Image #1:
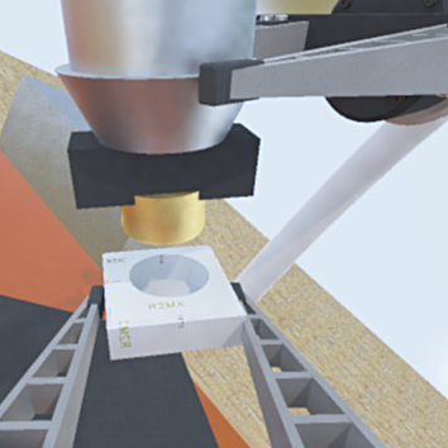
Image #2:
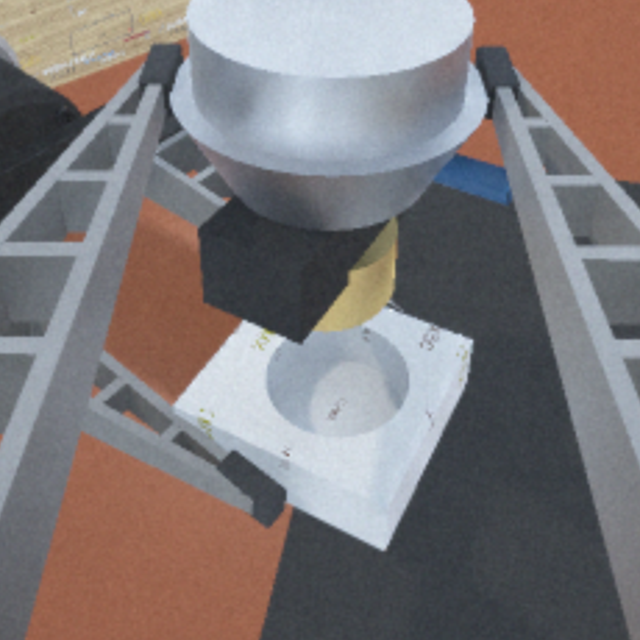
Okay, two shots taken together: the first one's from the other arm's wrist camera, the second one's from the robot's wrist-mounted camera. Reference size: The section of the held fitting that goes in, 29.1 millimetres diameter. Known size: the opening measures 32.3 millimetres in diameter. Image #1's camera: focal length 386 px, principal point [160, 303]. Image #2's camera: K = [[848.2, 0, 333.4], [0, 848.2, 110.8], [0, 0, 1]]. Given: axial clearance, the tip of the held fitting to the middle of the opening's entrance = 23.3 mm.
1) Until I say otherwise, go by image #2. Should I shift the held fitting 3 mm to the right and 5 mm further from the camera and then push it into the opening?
No. That move goes the wrong way. Shift the held fitting 3 mm to the right and 5 mm nearer to the camera. Then guide it straight in.
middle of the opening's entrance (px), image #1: [168, 274]
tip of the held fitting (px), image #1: [163, 226]
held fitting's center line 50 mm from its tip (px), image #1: [160, 60]
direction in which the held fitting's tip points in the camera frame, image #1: [0.02, 0.80, 0.60]
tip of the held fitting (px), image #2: [325, 284]
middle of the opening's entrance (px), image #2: [337, 376]
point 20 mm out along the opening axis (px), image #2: [338, 311]
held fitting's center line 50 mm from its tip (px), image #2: [329, 80]
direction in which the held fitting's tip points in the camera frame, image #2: [-0.02, 0.85, 0.52]
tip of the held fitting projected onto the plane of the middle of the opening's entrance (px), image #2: [324, 359]
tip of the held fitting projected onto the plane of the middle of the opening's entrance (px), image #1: [163, 281]
